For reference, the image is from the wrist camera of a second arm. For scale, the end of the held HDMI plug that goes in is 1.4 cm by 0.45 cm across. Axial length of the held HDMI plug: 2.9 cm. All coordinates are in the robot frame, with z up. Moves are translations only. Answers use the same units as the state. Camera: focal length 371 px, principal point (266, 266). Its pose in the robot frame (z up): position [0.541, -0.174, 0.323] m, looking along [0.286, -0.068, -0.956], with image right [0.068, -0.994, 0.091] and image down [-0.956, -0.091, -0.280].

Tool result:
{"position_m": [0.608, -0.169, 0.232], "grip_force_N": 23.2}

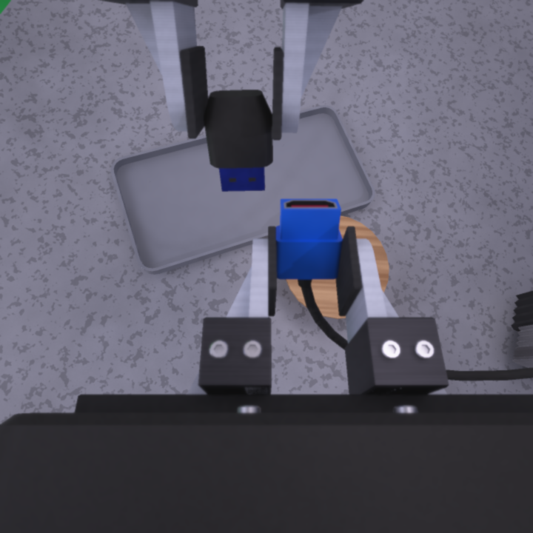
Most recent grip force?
23.2 N

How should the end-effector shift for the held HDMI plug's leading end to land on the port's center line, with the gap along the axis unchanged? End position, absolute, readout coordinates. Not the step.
[0.601, -0.189, 0.241]
